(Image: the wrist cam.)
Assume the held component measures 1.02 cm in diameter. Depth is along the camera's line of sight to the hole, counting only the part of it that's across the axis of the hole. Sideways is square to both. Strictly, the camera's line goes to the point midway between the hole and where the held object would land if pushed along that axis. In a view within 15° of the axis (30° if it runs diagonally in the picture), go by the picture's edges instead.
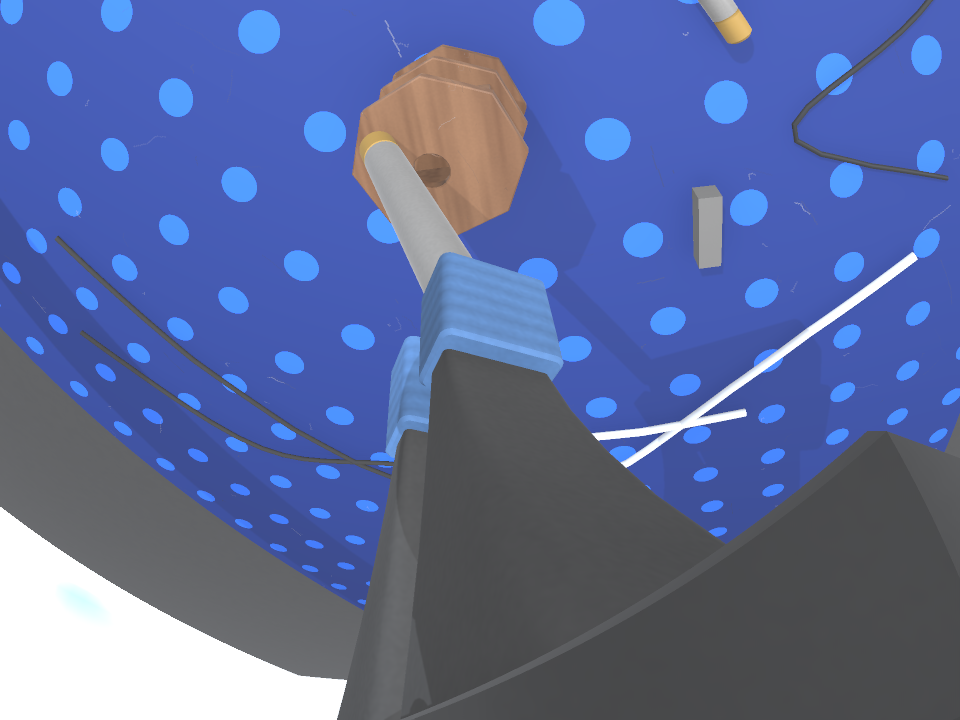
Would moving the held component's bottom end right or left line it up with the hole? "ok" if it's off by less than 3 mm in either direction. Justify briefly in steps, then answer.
Leading end at [377, 147], hole at [431, 171]
Gap along the axis ≈ 1.8 mm
Pushed straight in, it lands at [378, 145]
Its miss has a component of 58.9 px left
Scale that way ≈ 3.54 px/mm
Offset = 58.9 / 3.54 = 16.6 mm
Answer: right

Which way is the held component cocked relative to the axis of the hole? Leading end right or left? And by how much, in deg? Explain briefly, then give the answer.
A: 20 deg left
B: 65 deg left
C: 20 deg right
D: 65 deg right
Leading end at [377, 147]
50 mm back along its center line: [422, 229]
If it were straight, that would be at [320, 242]
The difference has a component of 88.1 px right
At about 5.02 px/mm, that's 88.1 / 5.02 = 17.5 mm
Its tail end leans asin(17.5 / 50) = 20° that way, so its leading end points left
Answer: A

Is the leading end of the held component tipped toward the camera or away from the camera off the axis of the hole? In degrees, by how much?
away, 12 deg

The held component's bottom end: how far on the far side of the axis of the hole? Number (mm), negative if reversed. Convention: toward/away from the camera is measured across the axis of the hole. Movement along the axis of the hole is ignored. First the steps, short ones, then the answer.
Leading end at [377, 147], hole at [431, 171]
Gap along the axis ≈ 1.8 mm
Pushed straight in, it lands at [378, 145]
Its miss has a component of 2.7 px toward the camera
Scale that way ≈ 3.2 px/mm
Offset = 2.7 / 3.2 = 0.8 mm
Answer: -0.8

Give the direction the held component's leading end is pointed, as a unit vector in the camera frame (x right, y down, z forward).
[-0.34, -0.65, 0.68]

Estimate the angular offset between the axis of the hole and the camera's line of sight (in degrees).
26 deg

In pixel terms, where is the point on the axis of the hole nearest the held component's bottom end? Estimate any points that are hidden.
[430, 174]
